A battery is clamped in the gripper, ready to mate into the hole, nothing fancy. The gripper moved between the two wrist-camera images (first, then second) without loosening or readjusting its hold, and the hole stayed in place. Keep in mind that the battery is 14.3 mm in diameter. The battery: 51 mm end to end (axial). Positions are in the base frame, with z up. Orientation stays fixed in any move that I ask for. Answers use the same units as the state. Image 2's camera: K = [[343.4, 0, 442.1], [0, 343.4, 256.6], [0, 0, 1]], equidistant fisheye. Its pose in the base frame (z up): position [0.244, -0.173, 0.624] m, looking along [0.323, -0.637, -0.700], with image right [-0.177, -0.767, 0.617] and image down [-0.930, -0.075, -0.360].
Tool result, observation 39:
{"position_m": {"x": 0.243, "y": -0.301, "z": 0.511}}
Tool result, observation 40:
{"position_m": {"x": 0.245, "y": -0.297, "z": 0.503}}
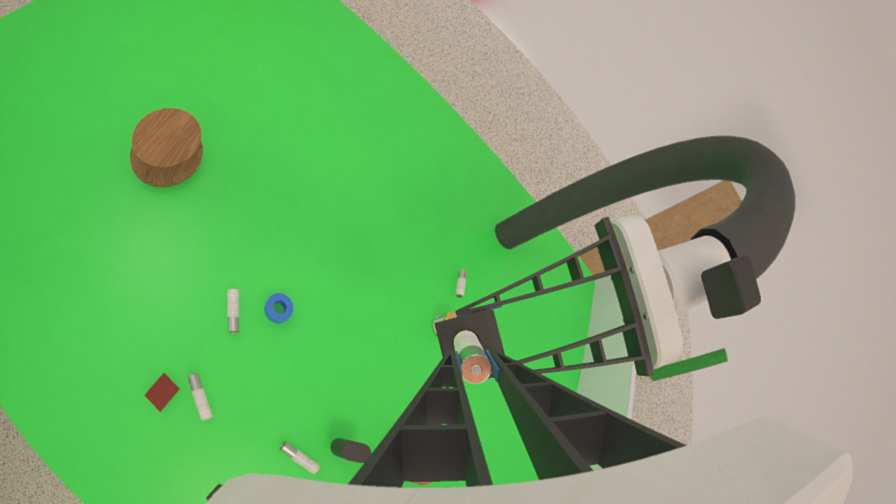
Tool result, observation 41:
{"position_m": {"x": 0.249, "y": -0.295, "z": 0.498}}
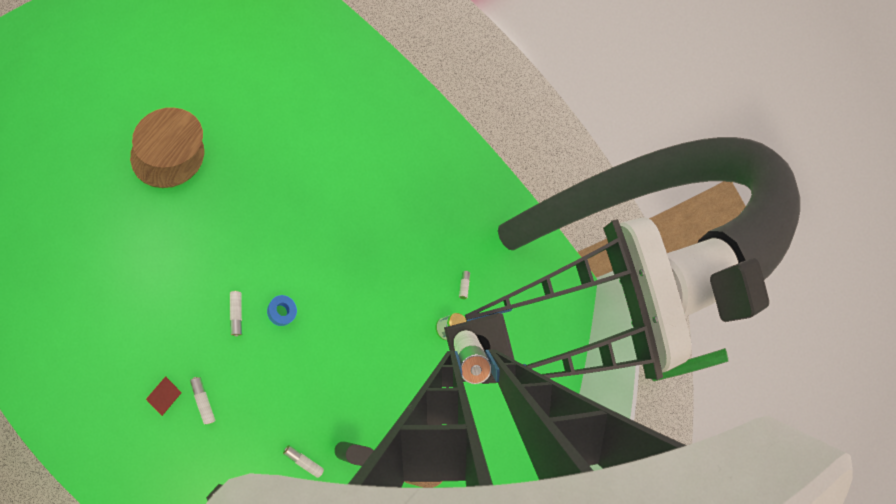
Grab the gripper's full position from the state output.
{"x": 0.249, "y": -0.295, "z": 0.498}
